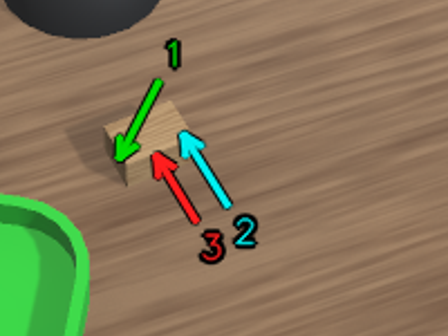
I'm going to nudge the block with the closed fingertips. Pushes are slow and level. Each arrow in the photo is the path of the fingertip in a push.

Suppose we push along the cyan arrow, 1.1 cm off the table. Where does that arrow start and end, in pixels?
From (227, 205) to (183, 135)

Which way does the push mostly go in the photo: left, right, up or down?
up

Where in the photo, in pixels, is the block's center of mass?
(149, 143)

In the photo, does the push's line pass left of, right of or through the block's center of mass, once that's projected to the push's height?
Right of it

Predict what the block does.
It slides, and turns counterclockwise by about 45° (seen from above).
